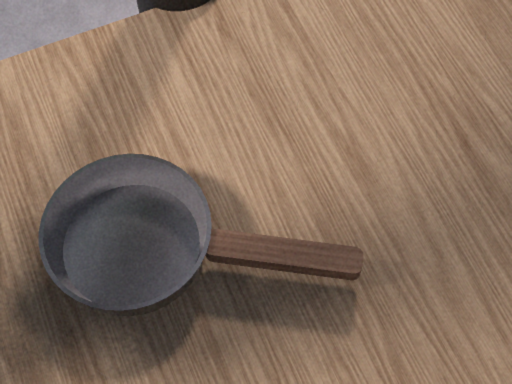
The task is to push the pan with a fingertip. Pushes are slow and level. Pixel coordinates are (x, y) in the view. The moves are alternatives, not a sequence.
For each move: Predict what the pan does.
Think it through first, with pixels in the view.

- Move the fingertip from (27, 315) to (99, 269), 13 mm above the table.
Center of mass: (142, 242)
Looking along the push, its line passes 1 mm left of the center of mass.
That leaves almost no lever to turn it.
Answer: It slides along with almost no turn.

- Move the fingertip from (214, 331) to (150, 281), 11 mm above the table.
Center of mass: (142, 242)
Looking along the push, its line passes 20 mm left of the center of mass.
Pushing on the left turns it clockwise.
Answer: It slides, and turns clockwise by about 15° (seen from above).

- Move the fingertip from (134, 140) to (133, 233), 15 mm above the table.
Center of mass: (142, 242)
Looking along the push, its line passes 7 mm right of the center of mass.
Pushing on the right turns it counterclockwise.
Answer: It slides, and turns counterclockwise by about 5° (seen from above).

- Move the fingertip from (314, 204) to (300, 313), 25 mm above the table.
Center of mass: (142, 242)
Looking along the push, its line passes 130 mm left of the center of mass.
Pushing on the left turns it clockwise.
Answer: It slides, and turns clockwise by about 25° (seen from above).
